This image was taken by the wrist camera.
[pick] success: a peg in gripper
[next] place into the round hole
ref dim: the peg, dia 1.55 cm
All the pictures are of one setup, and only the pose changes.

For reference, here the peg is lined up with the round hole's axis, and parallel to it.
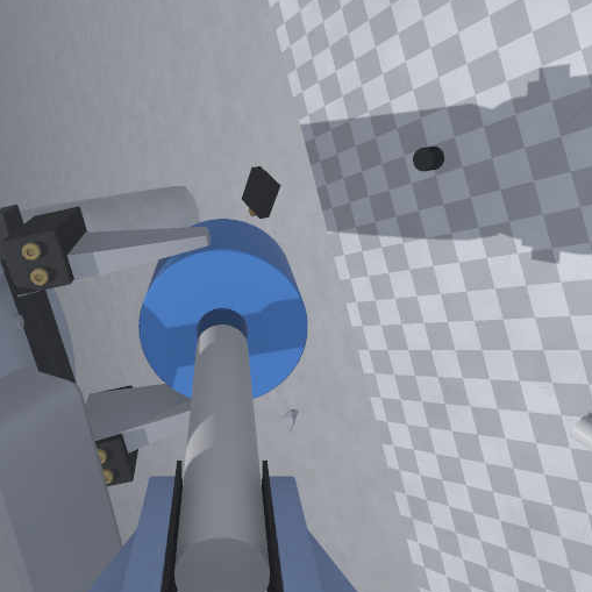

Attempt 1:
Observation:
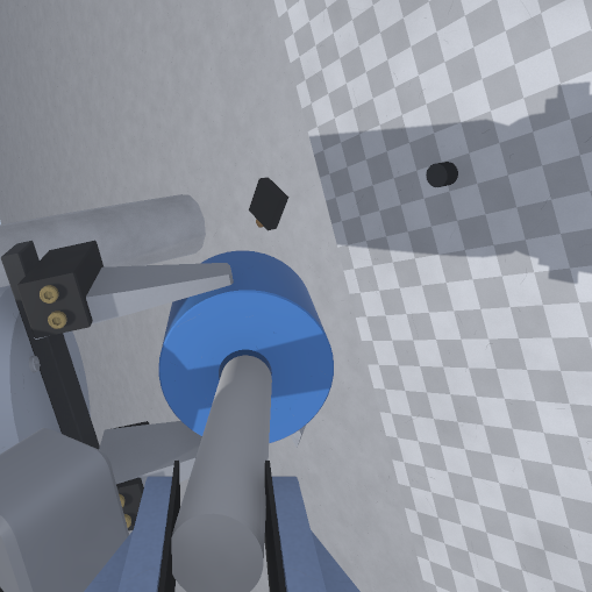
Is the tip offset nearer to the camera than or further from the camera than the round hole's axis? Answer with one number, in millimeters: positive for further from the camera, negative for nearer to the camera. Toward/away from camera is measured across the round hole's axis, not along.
0.5
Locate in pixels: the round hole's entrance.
x=245, y=373
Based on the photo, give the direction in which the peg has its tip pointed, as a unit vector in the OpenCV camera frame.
[0.11, -0.12, 0.99]

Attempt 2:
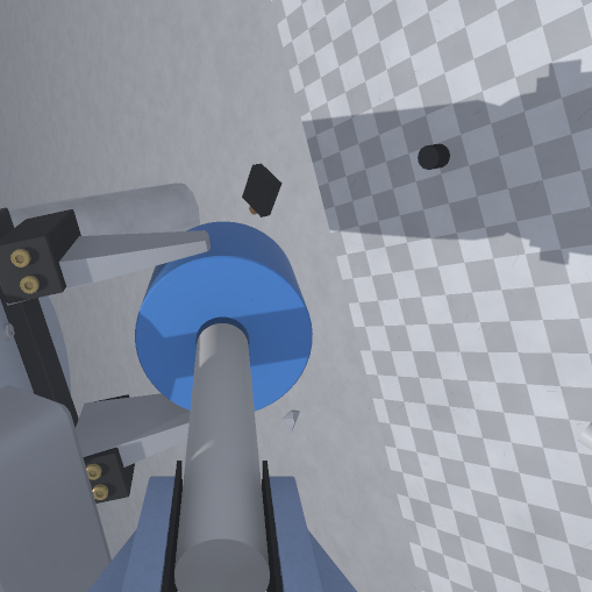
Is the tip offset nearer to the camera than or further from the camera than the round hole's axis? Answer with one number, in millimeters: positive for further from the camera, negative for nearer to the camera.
0.3
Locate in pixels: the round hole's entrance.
x=222, y=341
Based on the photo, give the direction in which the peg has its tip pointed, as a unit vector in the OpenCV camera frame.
[0.00, -0.29, 0.96]

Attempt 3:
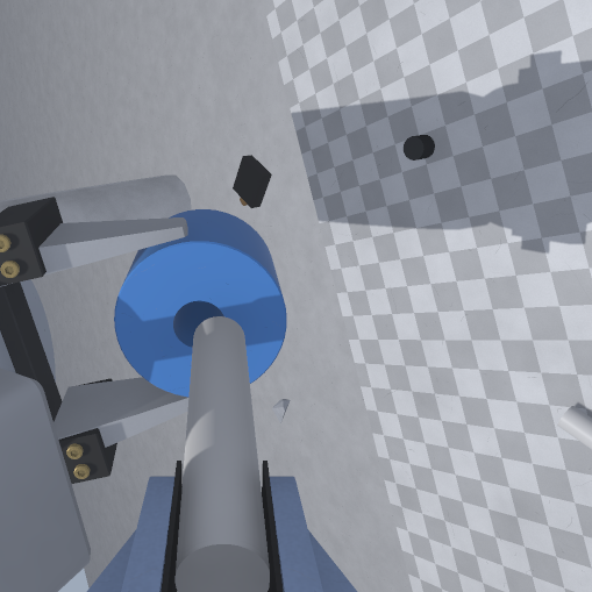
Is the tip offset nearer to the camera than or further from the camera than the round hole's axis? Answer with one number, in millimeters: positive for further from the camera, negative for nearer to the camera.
0.3
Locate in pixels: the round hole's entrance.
x=199, y=325
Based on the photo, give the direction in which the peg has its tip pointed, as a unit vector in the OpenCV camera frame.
[-0.01, -0.33, 0.94]

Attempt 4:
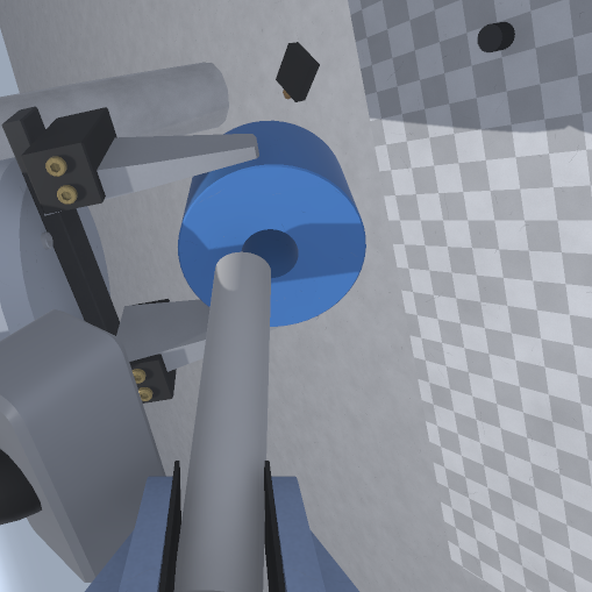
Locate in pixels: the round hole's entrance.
x=269, y=254
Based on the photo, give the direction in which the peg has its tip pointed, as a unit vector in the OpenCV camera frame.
[0.08, -0.68, 0.73]

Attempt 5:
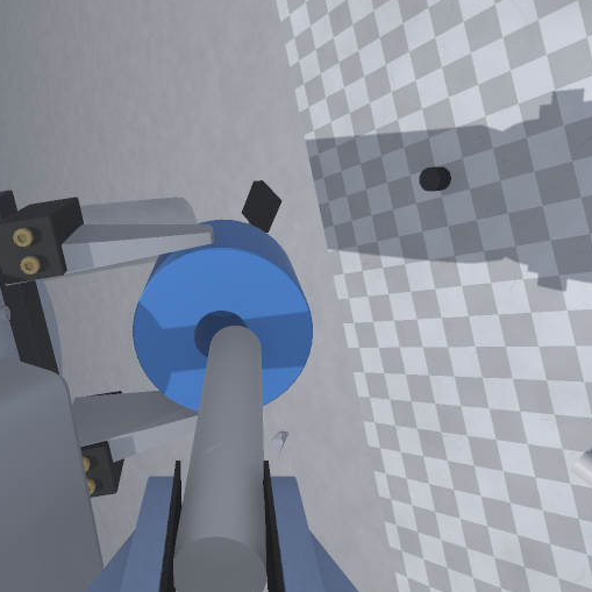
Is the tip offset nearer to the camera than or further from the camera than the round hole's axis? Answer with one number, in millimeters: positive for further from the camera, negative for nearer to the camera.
3.9
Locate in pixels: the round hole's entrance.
x=221, y=336
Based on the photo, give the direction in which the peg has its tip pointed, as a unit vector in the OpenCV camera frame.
[0.06, -0.28, 0.96]
